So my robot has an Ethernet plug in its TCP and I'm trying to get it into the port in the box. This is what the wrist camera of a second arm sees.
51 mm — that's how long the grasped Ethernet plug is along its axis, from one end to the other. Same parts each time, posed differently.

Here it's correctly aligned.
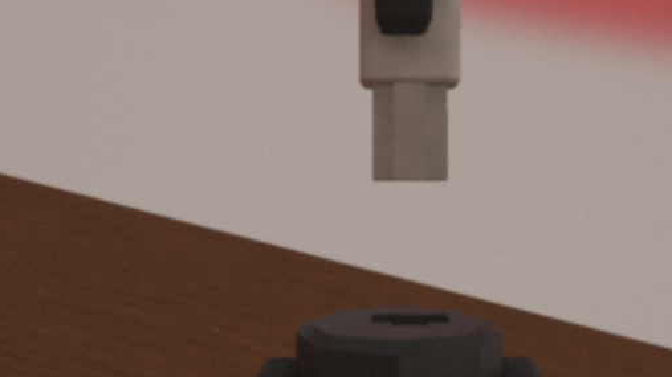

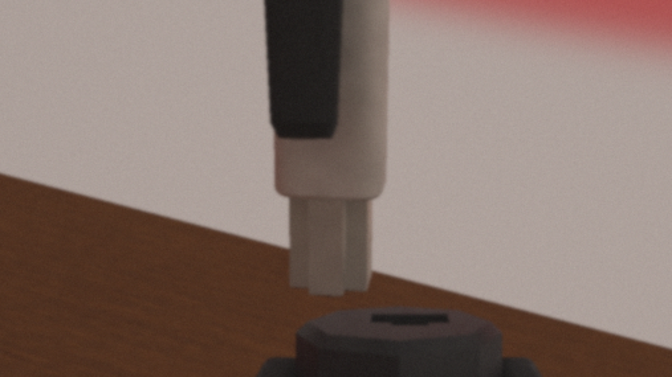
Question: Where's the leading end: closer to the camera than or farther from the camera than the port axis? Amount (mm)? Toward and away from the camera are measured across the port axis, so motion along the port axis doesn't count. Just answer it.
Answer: Closer, 2 mm

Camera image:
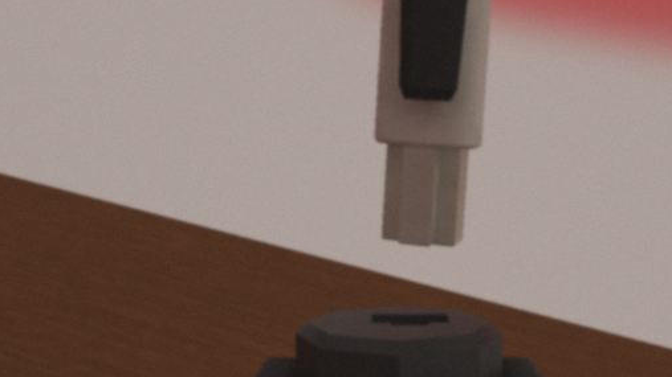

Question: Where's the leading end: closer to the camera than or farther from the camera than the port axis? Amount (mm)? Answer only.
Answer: 0 mm

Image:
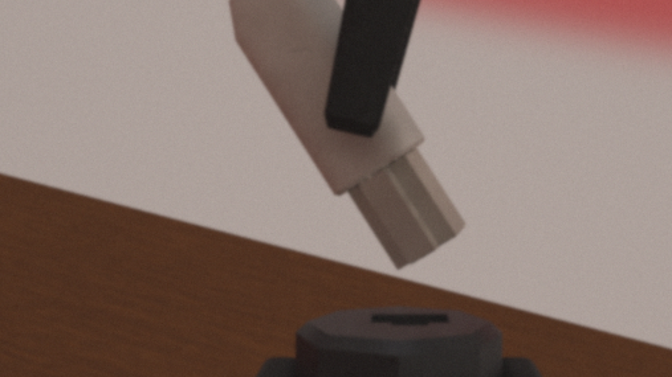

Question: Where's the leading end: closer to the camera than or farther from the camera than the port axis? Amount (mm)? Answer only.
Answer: Farther, 2 mm

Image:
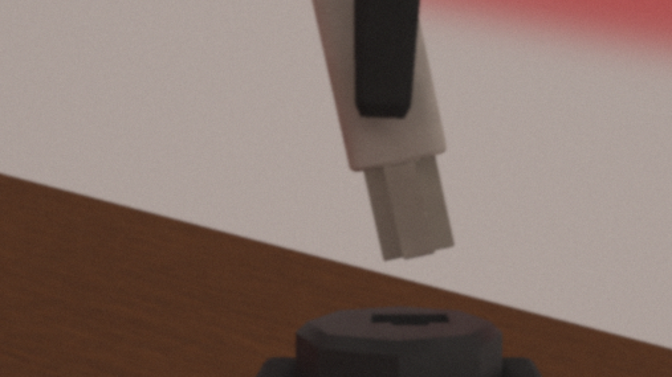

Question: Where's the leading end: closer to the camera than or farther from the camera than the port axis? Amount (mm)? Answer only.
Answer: Farther, 4 mm

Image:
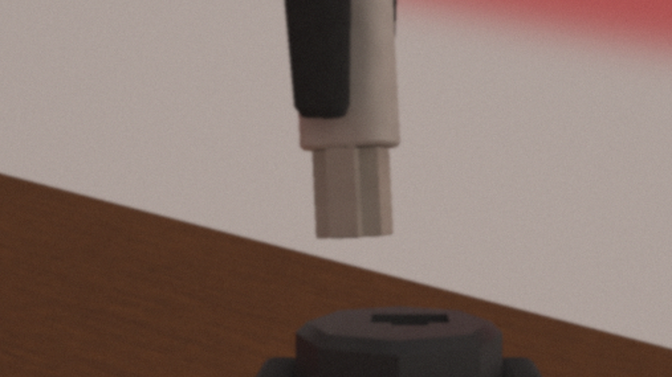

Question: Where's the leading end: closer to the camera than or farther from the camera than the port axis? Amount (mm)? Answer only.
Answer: Farther, 10 mm
